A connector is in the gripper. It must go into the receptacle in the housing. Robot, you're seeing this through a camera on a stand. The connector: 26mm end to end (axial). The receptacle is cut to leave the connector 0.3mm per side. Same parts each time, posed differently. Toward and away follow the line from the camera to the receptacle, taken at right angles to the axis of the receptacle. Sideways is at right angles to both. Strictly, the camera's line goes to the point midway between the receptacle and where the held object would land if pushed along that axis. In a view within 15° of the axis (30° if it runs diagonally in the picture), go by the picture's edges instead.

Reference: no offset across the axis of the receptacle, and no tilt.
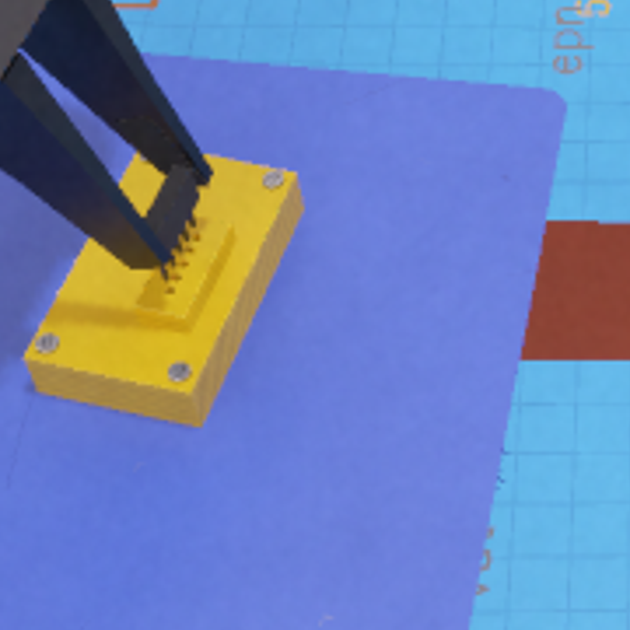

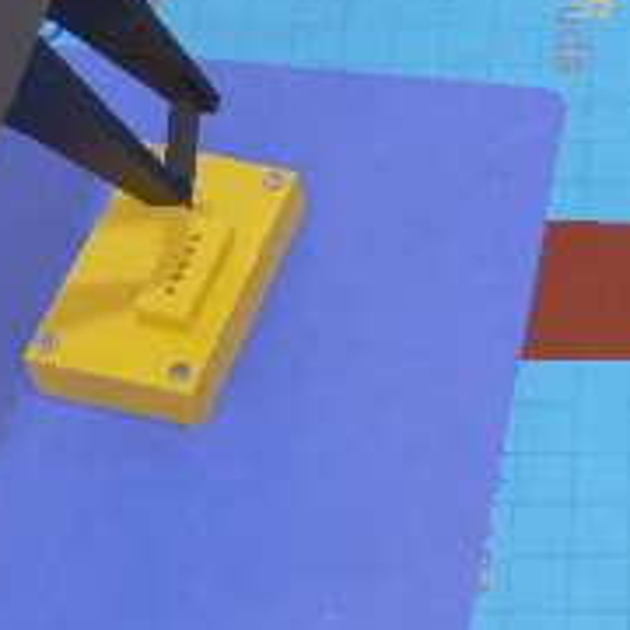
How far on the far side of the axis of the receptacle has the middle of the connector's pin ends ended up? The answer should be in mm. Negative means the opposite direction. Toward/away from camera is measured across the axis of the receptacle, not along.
11.7
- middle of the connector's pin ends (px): (192, 176)
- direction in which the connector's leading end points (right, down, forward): [-0.10, 0.48, 0.87]
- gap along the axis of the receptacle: 24.8 mm

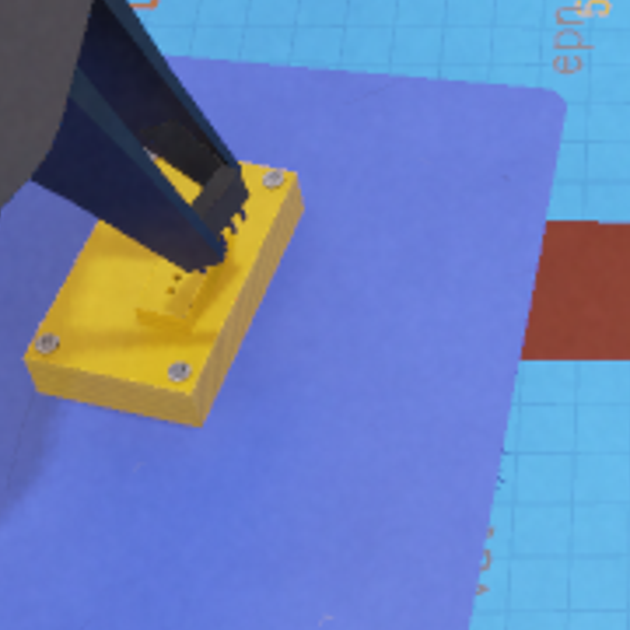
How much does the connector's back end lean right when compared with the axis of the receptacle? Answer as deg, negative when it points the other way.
-5
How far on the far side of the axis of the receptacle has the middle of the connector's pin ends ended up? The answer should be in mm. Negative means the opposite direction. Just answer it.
-9.4
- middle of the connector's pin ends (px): (223, 245)
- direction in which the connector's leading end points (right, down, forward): [-0.02, 0.54, 0.84]
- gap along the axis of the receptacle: 15.5 mm

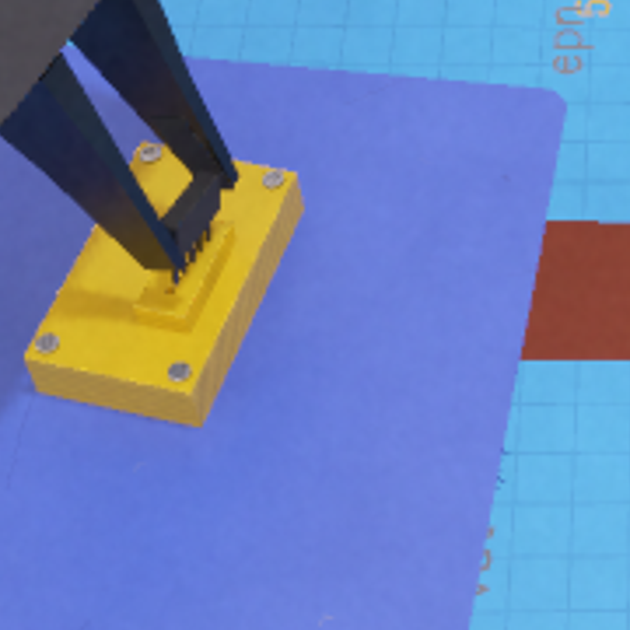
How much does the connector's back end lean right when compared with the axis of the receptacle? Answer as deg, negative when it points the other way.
9
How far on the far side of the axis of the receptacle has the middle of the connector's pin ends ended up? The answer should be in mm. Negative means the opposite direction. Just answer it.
-1.9
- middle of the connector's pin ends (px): (192, 261)
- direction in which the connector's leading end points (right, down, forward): [-0.15, 0.76, 0.63]
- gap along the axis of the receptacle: 2.3 mm

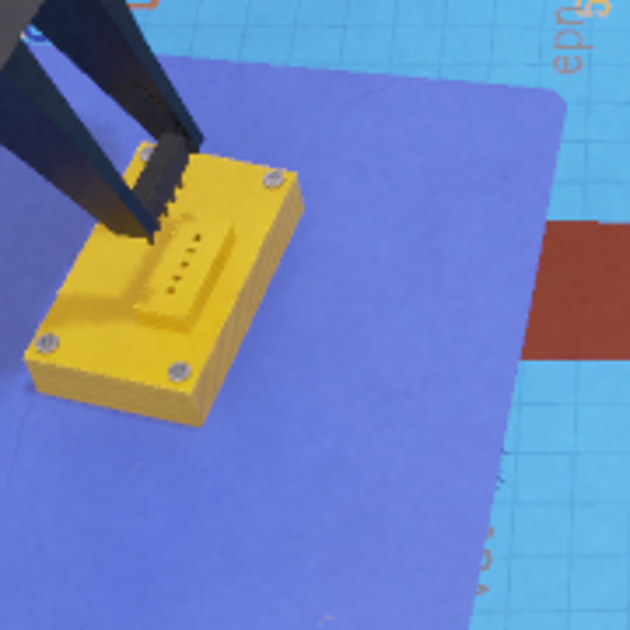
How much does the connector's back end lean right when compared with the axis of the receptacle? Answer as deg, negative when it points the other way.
1
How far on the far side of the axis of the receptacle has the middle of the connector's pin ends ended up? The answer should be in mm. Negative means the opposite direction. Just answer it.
6.8
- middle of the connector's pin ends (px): (165, 214)
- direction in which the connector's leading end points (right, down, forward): [-0.13, 0.55, 0.83]
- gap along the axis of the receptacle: 17.0 mm

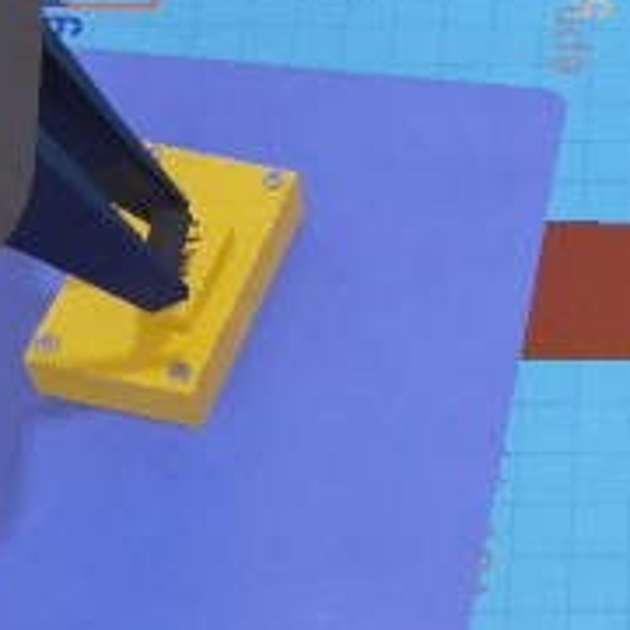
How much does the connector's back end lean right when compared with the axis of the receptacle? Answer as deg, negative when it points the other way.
-20
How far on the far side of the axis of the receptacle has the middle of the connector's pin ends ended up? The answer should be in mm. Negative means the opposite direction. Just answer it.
-5.5
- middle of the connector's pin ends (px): (188, 256)
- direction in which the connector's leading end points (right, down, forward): [0.08, 0.10, 0.99]
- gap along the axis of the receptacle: 9.8 mm

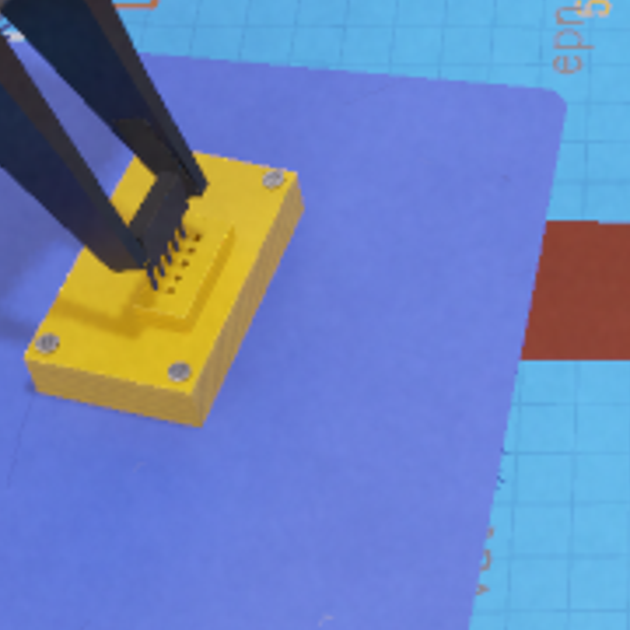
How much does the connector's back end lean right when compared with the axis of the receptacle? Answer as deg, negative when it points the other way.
0
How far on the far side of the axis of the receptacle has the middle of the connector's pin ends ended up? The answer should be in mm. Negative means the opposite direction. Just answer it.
-4.2
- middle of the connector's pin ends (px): (169, 262)
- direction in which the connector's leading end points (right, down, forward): [-0.01, 0.72, 0.70]
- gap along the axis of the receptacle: 7.9 mm

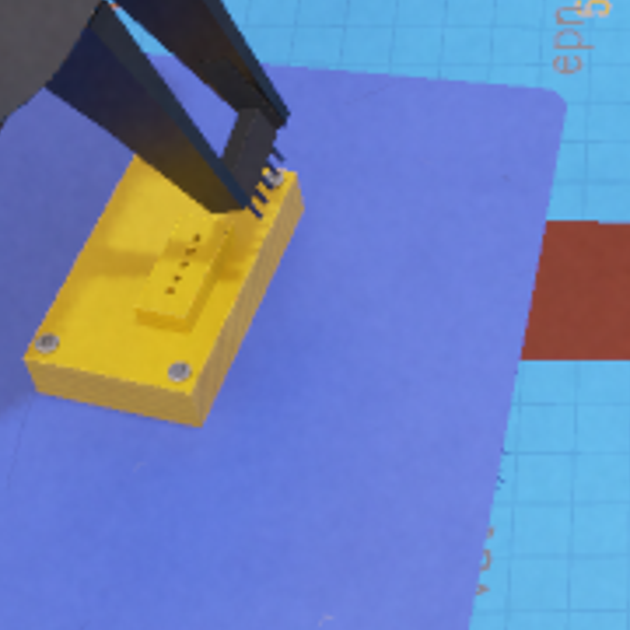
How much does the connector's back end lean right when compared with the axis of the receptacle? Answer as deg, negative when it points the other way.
-17
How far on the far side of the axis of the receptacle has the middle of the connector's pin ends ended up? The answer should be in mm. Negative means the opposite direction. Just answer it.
11.1
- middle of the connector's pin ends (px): (271, 188)
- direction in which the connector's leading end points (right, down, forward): [0.20, 0.52, 0.83]
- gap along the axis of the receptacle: 10.9 mm
